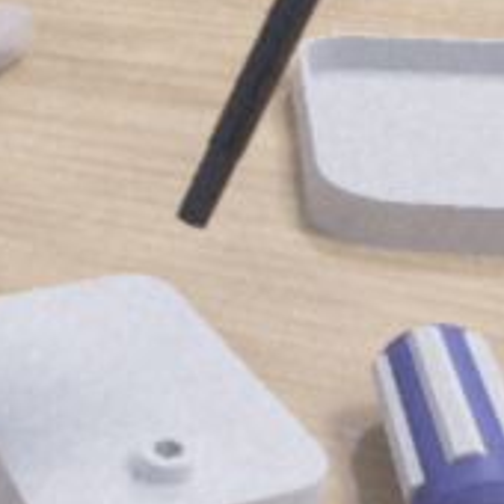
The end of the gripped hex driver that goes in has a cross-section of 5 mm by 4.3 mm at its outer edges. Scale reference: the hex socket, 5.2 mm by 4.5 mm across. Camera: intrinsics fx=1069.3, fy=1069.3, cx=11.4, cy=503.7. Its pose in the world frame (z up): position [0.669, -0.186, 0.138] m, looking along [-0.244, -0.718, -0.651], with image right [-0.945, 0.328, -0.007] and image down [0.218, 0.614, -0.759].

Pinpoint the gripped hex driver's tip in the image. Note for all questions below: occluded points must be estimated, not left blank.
(190, 222)

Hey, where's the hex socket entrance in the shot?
(168, 448)

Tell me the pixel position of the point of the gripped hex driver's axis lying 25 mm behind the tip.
(281, 31)

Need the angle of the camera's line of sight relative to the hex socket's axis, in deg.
53°

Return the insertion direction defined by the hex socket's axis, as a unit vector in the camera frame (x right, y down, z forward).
[0.01, 0.76, 0.65]

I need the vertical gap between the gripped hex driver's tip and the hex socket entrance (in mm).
37.1 mm

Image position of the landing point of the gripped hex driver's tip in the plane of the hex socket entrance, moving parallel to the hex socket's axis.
(165, 445)

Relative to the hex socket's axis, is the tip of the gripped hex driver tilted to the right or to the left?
left

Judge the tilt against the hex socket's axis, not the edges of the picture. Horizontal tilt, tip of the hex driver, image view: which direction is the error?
Left

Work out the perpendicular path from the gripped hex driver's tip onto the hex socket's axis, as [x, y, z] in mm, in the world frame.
[0.0, 0.9, 0.0]

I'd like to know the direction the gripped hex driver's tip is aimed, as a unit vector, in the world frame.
[0.37, -0.02, -0.93]

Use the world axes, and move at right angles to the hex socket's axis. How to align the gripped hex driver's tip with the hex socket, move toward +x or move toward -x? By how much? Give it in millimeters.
0.0 mm

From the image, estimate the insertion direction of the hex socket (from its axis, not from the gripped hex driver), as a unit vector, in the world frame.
[0.00, 0.00, -1.00]

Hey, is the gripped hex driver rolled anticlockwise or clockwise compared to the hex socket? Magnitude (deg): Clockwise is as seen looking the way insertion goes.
Can't tell exactly from this view: probably between 15° clockwise and 20° anticlockwise. I'd look again from closer, or from another side.

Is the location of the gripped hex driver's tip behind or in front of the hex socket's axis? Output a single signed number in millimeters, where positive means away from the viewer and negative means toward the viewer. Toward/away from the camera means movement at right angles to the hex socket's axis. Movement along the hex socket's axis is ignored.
0.8

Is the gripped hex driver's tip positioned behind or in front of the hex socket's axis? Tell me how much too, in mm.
behind, 0.8 mm

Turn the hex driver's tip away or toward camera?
away

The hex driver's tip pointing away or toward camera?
toward
